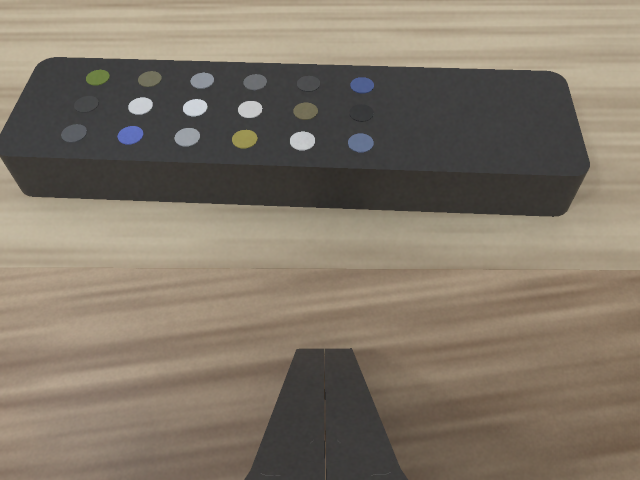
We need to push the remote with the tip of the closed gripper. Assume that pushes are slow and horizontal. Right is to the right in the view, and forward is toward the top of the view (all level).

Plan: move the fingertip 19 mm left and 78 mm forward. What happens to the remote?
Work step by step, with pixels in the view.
The push goes from (324, 362) to (261, 128).
In the view, it goes mostly up.
The center of mass is at (293, 132). Projected to the push's height, it's at (293, 142).
The push's line passes left of the center of mass.
Pushing up, left of the center of mass, turns it clockwise.
Answer: It slides, and turns clockwise by about 10° (seen from above).
